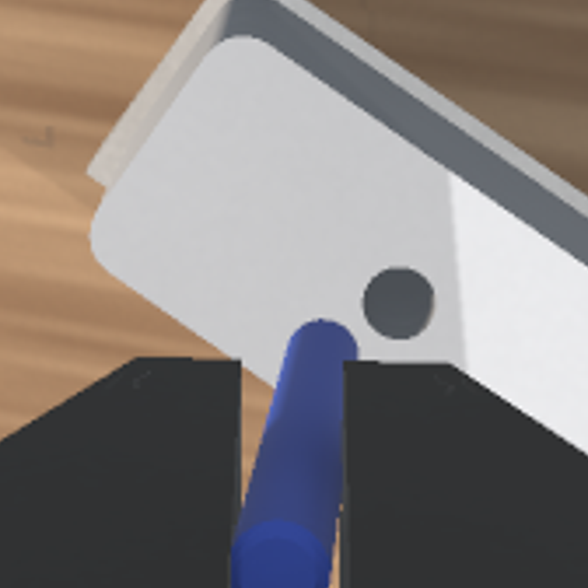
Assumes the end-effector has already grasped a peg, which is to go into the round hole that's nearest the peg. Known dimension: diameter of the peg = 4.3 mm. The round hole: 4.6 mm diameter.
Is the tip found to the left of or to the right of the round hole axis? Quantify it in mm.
4.8 mm left

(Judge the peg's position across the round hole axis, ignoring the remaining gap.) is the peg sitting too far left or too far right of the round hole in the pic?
too far left

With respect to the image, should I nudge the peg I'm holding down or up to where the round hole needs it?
up

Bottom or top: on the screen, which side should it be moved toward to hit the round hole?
top

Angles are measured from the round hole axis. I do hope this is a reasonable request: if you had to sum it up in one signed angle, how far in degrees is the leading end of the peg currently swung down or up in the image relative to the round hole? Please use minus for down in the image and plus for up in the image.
-2°

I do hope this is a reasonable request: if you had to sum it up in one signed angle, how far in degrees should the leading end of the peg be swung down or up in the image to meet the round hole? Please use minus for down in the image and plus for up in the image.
+2°

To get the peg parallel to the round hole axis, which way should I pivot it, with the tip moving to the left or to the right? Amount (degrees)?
3 deg left

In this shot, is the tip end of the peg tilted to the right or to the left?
It's tilted to the right.

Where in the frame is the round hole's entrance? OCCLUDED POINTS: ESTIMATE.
(399, 303)

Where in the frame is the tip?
(323, 354)

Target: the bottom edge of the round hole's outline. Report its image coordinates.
(399, 339)

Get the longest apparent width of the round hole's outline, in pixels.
73

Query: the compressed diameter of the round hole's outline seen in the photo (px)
72

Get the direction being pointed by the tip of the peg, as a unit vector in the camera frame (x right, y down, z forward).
[0.07, 0.01, 1.00]

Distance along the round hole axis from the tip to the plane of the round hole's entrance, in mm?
Unclear when looking along the axis: about 0 to 14 mm. A side view would help.

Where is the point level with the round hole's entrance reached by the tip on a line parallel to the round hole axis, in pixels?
(321, 315)

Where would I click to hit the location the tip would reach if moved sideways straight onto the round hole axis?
(406, 341)
